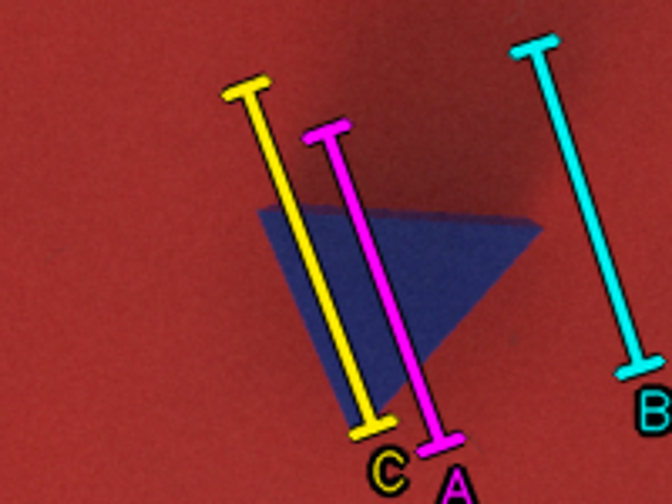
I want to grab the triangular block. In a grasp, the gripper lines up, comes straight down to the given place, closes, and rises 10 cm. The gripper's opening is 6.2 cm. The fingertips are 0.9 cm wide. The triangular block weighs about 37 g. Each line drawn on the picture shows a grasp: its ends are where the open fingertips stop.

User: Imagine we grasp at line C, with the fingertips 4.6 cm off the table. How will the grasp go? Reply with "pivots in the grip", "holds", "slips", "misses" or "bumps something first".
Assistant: misses
